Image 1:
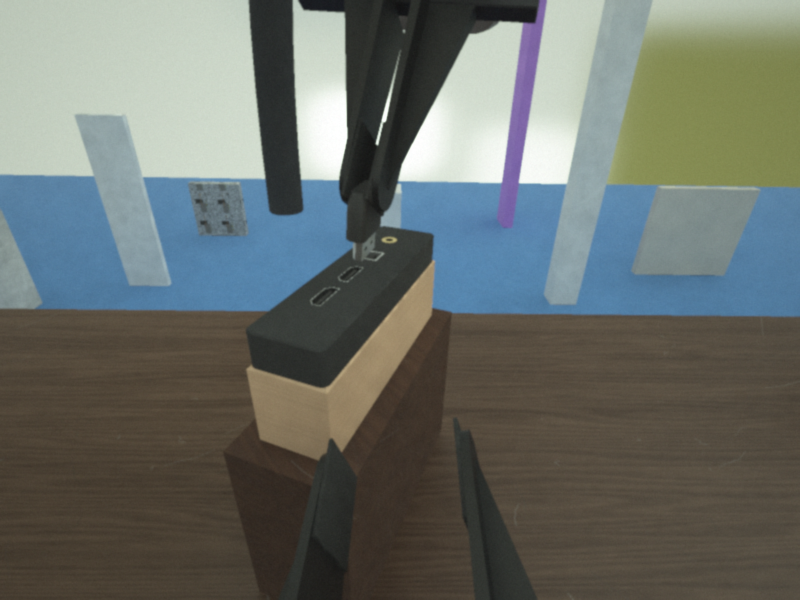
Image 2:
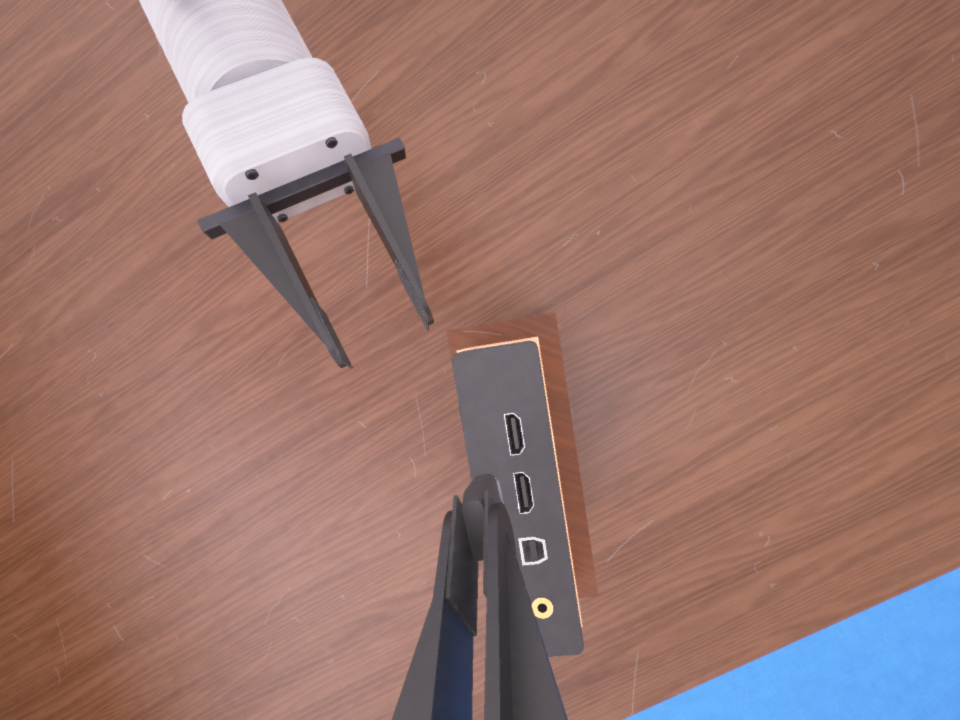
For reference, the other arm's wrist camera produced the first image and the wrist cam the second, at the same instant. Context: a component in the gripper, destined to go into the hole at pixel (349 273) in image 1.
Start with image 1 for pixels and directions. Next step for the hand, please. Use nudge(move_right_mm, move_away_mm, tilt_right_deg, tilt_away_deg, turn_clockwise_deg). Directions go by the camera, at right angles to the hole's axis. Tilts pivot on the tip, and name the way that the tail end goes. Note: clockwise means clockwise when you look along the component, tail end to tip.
nudge(-5.6, 7.7, -4, 4, 4)
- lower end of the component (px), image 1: (362, 253)
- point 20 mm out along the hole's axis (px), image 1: (347, 228)
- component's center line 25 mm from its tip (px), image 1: (365, 192)
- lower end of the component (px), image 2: (495, 496)
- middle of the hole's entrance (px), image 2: (524, 492)
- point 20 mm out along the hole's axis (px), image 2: (522, 515)
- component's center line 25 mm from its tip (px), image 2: (479, 527)
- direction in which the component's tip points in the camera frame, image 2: [0.22, -0.04, 0.97]
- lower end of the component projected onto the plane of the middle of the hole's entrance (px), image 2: (499, 483)
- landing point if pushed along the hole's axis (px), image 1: (363, 281)
